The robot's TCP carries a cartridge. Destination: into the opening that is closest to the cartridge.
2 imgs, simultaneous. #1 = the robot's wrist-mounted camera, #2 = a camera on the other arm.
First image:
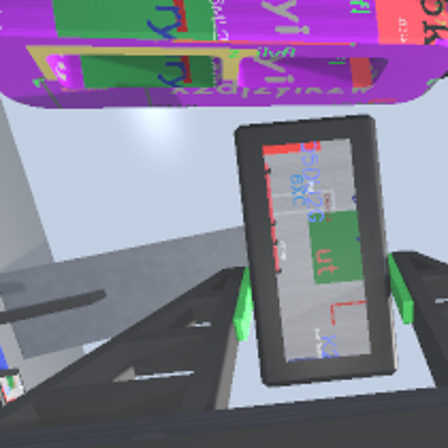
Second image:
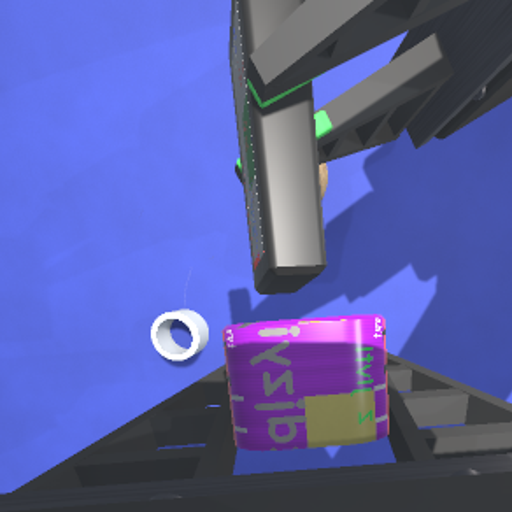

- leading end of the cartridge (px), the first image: [304, 127]
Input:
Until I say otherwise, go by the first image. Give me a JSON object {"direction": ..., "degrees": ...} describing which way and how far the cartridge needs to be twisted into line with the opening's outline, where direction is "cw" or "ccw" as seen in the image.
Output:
{"direction": "cw", "degrees": 13}
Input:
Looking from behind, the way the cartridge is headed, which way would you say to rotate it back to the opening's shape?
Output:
Clockwise.
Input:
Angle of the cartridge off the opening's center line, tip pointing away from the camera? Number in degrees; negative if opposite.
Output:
-1
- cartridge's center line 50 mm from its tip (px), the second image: [261, 19]
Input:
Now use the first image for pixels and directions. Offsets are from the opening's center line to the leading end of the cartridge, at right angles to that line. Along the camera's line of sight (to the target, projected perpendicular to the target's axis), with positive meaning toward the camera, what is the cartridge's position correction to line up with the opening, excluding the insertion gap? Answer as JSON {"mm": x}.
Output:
{"mm": 4.4}
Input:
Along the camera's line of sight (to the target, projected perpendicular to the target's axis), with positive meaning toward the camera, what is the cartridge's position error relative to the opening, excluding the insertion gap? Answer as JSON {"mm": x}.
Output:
{"mm": -4.4}
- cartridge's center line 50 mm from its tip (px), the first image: [329, 365]
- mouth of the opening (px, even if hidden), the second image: [312, 324]
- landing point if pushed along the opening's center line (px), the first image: [299, 85]
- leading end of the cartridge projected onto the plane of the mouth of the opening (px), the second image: [290, 326]
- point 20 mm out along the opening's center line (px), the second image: [305, 225]
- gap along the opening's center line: 8.6 mm
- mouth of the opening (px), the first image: [312, 73]
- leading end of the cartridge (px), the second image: [286, 285]
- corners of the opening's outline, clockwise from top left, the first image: [240, 56], [391, 58], [372, 87], [236, 87]
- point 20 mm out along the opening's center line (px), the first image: [324, 174]
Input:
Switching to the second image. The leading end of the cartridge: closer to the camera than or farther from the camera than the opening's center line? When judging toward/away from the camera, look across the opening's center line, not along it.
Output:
farther
